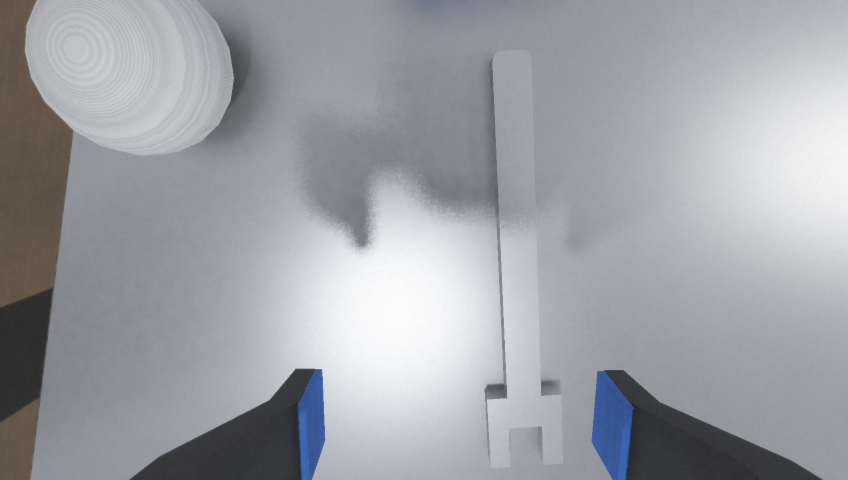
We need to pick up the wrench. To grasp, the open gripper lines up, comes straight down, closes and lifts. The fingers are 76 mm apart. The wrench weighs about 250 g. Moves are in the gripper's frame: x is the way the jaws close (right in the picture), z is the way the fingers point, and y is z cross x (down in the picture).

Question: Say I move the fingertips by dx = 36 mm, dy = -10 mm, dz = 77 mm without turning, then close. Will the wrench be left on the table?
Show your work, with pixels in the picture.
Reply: Open fingertips: (442, 288) and (615, 289)
Their height above the table: 12 mm
Way in: clear.
Between the pads: nothing. They close 3 mm short of it.
Answer: Yes
